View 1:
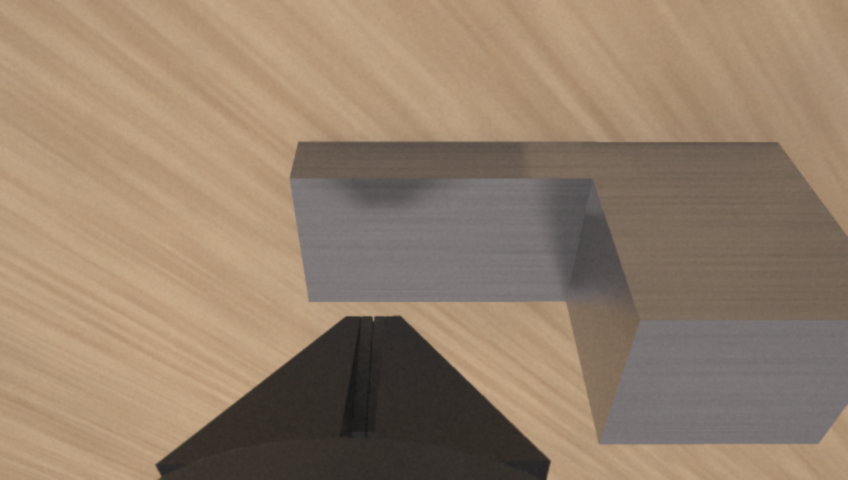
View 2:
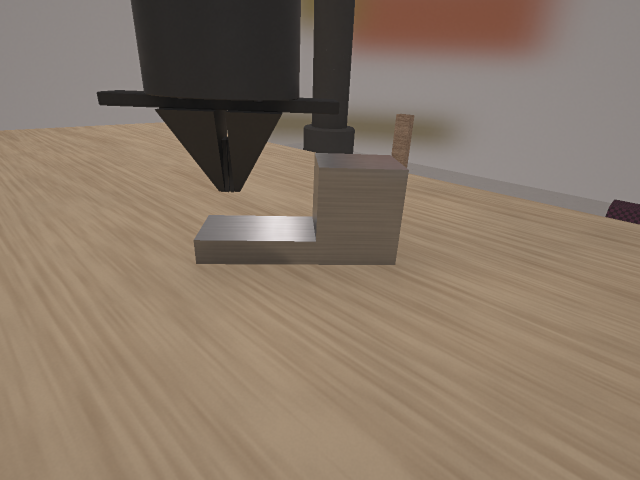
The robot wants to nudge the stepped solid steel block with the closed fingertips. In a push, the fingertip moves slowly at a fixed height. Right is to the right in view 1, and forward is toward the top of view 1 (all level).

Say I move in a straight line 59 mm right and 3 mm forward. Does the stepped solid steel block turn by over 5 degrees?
No.

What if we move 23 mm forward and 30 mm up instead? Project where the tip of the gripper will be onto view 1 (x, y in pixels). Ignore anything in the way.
[357, 382]

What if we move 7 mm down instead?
[376, 305]
